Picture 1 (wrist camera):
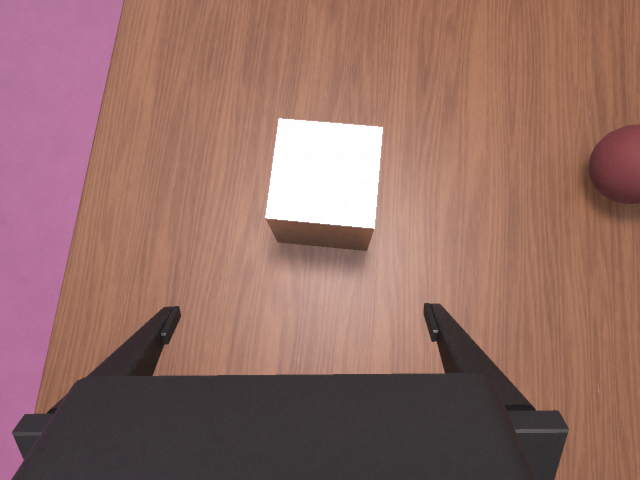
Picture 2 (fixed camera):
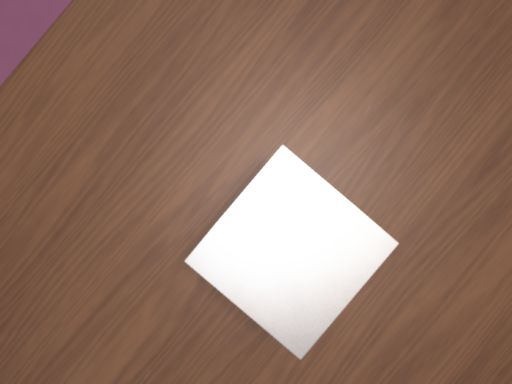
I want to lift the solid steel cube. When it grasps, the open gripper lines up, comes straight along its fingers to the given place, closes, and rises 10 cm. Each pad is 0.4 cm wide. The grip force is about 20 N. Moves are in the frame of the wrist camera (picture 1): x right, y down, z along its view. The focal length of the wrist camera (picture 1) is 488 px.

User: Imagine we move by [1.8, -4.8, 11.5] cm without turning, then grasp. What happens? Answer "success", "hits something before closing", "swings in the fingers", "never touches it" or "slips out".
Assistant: hits something before closing
